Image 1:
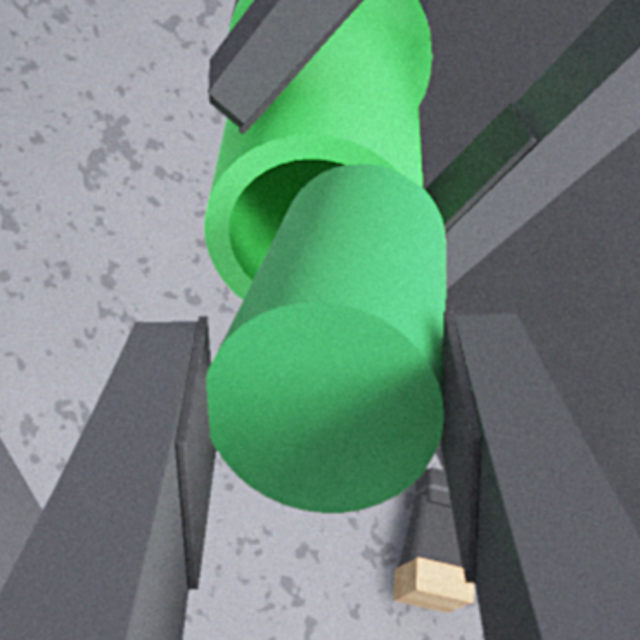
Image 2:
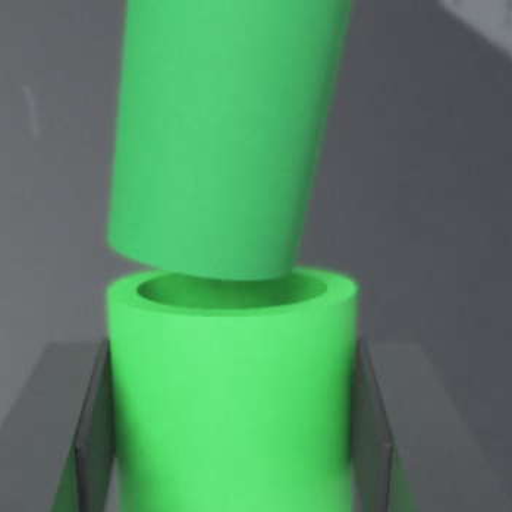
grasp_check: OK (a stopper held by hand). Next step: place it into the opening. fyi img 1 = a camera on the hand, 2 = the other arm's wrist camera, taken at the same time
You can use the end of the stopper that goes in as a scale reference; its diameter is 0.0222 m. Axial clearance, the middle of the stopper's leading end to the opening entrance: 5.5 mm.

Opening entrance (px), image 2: (231, 287)
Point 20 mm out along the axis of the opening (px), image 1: (306, 321)
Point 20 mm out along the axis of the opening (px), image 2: (229, 112)
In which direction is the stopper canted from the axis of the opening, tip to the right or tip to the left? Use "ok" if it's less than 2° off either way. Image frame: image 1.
Right
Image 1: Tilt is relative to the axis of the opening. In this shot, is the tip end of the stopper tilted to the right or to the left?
It's tilted to the right.
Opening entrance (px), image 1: (313, 235)
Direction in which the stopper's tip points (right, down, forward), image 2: [-0.16, 0.92, 0.37]
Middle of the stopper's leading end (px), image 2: (201, 251)
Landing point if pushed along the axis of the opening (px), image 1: (364, 220)
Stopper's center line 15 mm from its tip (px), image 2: (222, 114)
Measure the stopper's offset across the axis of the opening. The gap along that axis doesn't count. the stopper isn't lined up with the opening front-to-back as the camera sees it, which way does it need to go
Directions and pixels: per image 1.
back, away from the camera
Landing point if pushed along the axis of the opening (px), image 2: (202, 299)
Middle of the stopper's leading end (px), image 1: (363, 242)
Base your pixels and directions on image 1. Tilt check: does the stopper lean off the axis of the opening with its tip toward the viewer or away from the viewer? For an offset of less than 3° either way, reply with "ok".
Away
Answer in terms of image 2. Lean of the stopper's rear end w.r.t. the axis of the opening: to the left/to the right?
Right
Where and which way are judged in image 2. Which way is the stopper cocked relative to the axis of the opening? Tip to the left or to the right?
Left
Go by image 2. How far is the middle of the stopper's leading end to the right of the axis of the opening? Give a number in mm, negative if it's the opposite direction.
-3.4
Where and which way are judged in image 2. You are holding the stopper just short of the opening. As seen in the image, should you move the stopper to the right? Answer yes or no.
Yes
